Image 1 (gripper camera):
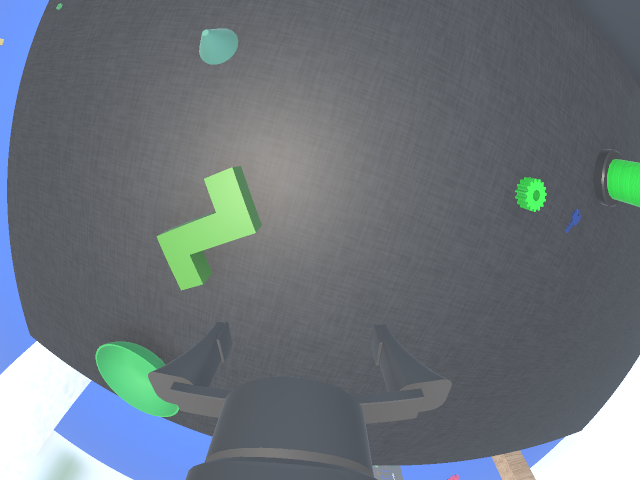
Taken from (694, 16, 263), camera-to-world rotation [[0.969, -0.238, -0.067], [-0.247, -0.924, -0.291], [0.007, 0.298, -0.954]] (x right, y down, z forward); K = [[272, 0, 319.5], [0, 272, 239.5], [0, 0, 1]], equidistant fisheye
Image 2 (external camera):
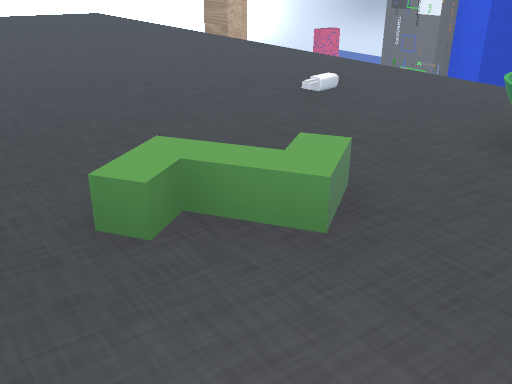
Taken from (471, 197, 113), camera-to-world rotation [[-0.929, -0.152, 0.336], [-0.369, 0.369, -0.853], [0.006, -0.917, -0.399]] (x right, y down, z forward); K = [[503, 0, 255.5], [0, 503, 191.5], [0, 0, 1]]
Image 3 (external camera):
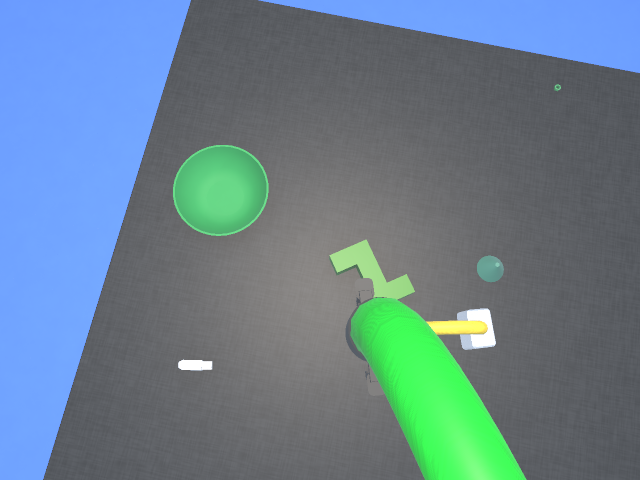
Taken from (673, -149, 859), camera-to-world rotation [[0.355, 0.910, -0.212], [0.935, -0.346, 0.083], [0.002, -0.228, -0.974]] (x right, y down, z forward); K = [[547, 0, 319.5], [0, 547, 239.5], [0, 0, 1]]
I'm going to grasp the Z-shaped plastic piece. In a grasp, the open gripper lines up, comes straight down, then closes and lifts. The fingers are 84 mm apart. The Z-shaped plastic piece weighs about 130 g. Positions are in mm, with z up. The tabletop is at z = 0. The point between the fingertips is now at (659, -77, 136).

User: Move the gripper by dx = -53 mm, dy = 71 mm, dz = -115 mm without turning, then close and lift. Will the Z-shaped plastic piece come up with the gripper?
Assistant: Yes

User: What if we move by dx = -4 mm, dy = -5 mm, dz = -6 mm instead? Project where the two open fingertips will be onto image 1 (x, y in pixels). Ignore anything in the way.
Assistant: (229, 334) and (364, 336)

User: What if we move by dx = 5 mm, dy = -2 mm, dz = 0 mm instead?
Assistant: (239, 335) and (381, 336)

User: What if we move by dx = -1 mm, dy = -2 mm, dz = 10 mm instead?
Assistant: (225, 345) and (373, 348)

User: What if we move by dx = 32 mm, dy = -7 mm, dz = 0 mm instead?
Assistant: (285, 334) and (425, 330)
